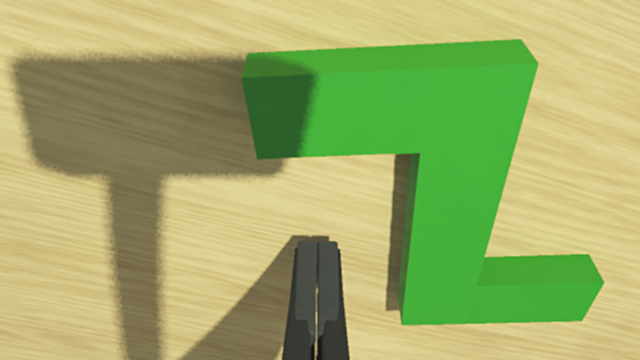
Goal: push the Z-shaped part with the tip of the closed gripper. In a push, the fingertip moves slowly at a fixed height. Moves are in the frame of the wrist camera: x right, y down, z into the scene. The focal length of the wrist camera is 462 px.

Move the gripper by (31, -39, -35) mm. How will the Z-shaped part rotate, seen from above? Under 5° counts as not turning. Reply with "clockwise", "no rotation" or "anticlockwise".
clockwise
